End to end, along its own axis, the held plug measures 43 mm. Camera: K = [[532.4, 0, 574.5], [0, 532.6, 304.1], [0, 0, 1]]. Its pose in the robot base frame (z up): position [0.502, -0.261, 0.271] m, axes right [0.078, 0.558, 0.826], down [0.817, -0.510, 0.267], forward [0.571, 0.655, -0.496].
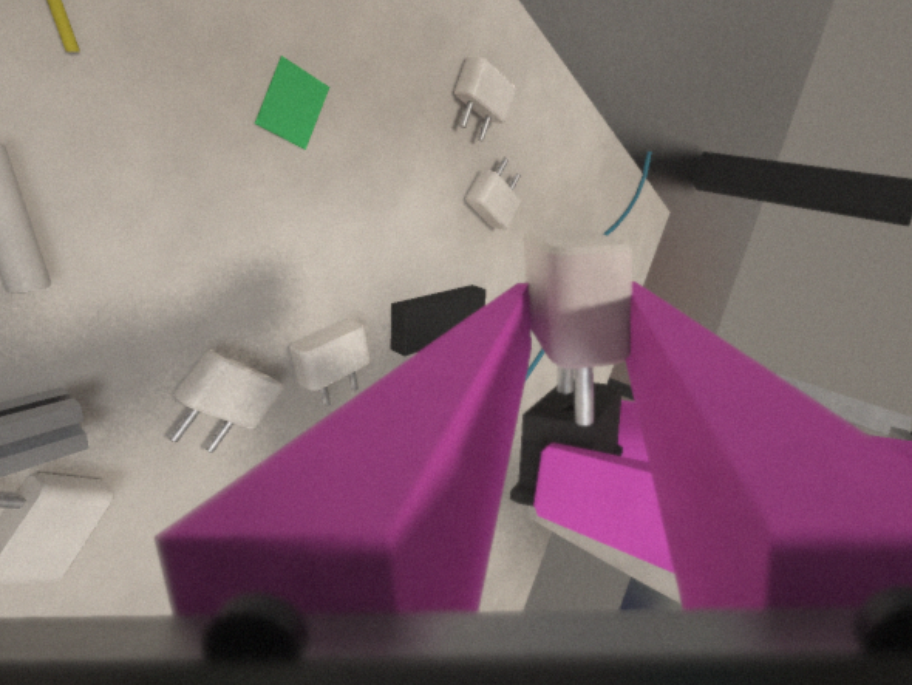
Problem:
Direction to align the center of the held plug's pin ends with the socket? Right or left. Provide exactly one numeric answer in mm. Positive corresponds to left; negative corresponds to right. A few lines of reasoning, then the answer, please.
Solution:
Tip at [574, 406], socket at [578, 397]
Gap along the axis ≈ 1.7 mm
Pushed straight in, it lands at [573, 412]
Its miss has a component of 3.1 px left
Scale that way ≈ 3.74 px/mm
Offset = 3.1 / 3.74 = 0.8 mm
Answer: -0.8
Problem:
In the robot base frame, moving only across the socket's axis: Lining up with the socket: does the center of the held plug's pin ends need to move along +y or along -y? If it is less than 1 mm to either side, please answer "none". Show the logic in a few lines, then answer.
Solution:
Move right ≈ 0.8 mm, along [0.13, 0.51, 0.85]
Move farther from the camera ≈ 13.3 mm, along [0.47, 0.72, -0.50]
y: 0.8 × 0.51 + 13.3 × 0.72 = 10.0 mm
Answer: +y
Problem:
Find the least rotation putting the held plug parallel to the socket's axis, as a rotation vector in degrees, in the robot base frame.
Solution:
[1, 0, -9]
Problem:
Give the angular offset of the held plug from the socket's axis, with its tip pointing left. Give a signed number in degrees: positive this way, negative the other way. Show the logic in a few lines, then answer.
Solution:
Tip at [574, 406]
30 mm back along its center line: [572, 291]
If it were straight, that would be at [582, 289]
The difference has a component of 9.8 px left
At about 4.1 px/mm, that's 9.8 / 4.1 = 2.4 mm
Its rear end leans asin(2.4 / 30) = 5° that way, so its tip points right
Answer: -5
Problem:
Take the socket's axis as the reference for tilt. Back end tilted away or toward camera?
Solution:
toward
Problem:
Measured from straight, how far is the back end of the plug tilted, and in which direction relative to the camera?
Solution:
7°, toward the camera
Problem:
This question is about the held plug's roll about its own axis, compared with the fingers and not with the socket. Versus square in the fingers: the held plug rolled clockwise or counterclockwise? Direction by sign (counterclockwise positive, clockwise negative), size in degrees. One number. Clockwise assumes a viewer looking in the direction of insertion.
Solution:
14
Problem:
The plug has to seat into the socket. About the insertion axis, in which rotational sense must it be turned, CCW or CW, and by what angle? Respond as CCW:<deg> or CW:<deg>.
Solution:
CW:29
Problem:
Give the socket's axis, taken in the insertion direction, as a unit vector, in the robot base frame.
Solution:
[0.87, -0.47, 0.15]
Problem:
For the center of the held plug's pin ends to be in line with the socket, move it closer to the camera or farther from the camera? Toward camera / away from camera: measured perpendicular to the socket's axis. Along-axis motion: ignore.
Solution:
Farther
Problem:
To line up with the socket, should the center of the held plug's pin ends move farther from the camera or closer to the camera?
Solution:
Farther
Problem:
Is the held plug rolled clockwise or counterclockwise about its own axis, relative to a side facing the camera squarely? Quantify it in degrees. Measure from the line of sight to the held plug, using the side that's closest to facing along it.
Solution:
Counterclockwise, 14°
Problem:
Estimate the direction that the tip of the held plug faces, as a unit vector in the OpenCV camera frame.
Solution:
[0.01, 0.97, 0.24]
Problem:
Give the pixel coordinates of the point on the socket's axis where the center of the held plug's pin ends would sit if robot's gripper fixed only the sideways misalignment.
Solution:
[578, 391]
